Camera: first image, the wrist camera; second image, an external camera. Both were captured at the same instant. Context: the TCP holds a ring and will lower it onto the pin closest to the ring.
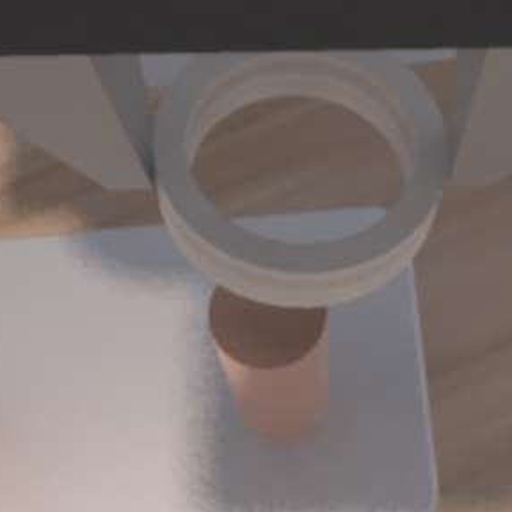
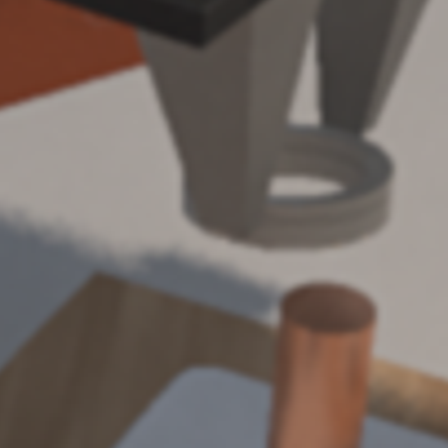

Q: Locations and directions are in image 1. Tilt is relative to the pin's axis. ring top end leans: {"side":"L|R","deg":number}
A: {"side":"R","deg":5.8}
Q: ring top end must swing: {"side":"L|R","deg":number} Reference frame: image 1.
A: {"side":"L","deg":5.8}
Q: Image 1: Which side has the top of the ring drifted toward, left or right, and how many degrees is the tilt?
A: Right, 5.8°
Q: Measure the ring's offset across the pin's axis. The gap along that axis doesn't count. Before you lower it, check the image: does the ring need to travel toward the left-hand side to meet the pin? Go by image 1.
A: Yes
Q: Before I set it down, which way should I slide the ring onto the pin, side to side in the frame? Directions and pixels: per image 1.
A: Left
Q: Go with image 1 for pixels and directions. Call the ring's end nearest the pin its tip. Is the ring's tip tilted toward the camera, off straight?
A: Yes.
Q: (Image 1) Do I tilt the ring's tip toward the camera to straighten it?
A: No.
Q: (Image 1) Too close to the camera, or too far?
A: Too far.
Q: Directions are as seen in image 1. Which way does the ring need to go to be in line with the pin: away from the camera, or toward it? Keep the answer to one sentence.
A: It needs to go toward the camera.
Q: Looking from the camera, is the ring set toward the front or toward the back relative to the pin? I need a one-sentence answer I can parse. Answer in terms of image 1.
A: It is set toward the back.
